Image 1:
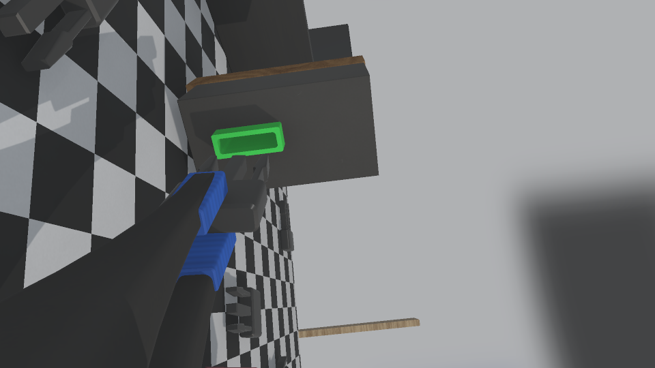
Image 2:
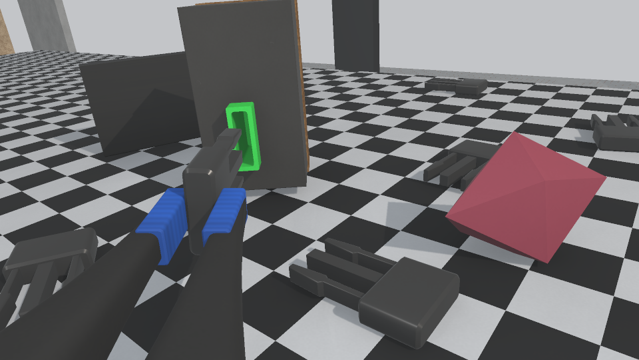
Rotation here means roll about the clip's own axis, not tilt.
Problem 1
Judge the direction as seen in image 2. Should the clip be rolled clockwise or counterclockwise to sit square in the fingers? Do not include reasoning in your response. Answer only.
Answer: Counterclockwise
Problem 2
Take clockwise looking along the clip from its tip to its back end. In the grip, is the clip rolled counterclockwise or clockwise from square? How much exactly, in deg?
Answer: Counterclockwise, 1.9°
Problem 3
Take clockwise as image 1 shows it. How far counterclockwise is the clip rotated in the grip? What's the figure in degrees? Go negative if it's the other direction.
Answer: -1.9
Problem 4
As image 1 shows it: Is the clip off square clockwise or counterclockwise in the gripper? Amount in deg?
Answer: Clockwise, 1.9°
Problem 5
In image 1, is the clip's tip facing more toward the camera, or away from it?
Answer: Away
